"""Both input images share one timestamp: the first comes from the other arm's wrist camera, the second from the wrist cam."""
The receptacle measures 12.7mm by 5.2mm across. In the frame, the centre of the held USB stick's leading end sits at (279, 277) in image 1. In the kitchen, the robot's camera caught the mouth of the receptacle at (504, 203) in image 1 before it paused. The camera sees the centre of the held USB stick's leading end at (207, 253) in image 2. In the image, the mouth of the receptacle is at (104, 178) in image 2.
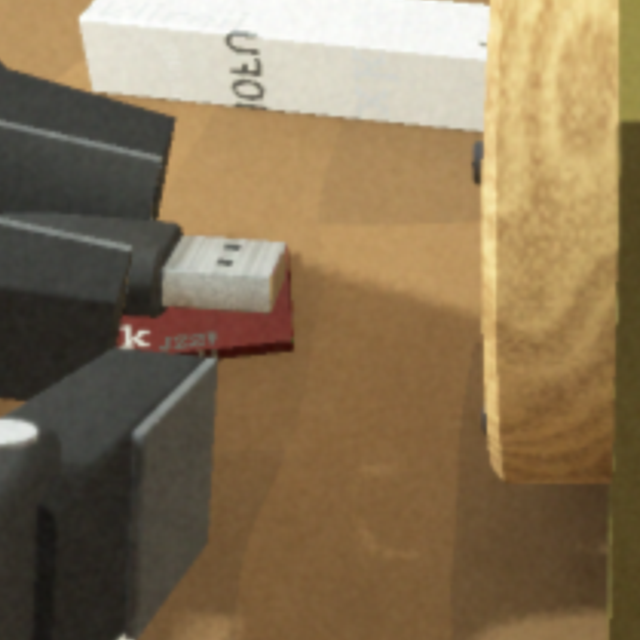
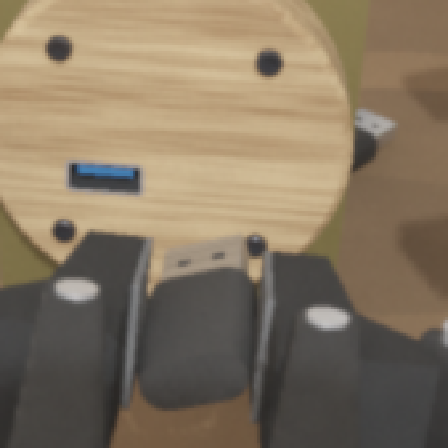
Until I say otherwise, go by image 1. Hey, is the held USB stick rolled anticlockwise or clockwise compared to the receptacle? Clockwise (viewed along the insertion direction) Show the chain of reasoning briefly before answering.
Across its tip, its midline runs from (278, 295) to (279, 258)
Matched to the receptacle, that would run from (279, 292) to (278, 261)
So it's rolled about 18° anticlockwise
Answer: Anticlockwise
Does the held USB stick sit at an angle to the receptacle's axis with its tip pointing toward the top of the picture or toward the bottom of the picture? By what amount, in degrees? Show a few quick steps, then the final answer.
Tip at (279, 277)
10 mm back along its center line: (189, 270)
If it were straight, that would be at (190, 276)
The difference has a component of 5.7 px toward the top of the picture
At about 8.81 px/mm, that's 5.7 / 8.81 = 0.6 mm
Its rear end leans asin(0.6 / 10) = 3° that way, so its tip points toward the bottom of the picture
Answer: 3° down
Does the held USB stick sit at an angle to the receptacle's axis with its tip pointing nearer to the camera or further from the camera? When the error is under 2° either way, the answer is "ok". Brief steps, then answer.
Tip at (279, 277)
10 mm back along its center line: (189, 270)
If it were straight, that would be at (190, 276)
The difference has a component of 1.4 px nearer to the camera
At about 2.11 px/mm, that's 1.4 / 2.11 = 0.7 mm
Its rear end leans asin(0.7 / 10) = 4° that way, so its tip points further from the camera
Answer: Further
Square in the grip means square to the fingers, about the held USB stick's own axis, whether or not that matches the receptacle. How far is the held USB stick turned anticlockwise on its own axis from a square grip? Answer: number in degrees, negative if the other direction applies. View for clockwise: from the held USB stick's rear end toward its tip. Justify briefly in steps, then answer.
Across its tip, its midline runs from (278, 295) to (279, 258)
Square in the fingers, that would run from (279, 292) to (278, 262)
So it's rolled about 21° anticlockwise
Answer: 21
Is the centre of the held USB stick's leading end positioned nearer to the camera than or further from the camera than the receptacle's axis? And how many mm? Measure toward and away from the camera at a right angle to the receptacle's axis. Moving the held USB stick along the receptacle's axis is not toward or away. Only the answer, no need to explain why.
17.7 mm nearer
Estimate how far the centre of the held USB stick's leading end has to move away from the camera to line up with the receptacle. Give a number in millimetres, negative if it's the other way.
17.7
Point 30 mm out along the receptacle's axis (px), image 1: (262, 200)
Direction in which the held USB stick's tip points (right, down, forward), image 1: [0.99, 0.08, 0.11]
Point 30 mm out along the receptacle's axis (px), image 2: (73, 280)
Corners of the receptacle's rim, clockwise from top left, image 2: (68, 162), (140, 168), (140, 193), (69, 188)
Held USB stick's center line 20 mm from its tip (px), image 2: (199, 327)
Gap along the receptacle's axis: 24.6 mm
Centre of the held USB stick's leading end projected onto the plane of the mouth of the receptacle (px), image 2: (218, 170)
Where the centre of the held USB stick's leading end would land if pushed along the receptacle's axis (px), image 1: (495, 279)
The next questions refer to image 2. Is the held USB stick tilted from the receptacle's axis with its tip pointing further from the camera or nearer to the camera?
Further
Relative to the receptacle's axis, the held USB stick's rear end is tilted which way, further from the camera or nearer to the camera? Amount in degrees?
5° nearer
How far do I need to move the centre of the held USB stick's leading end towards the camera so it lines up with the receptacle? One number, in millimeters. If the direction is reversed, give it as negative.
-6.4
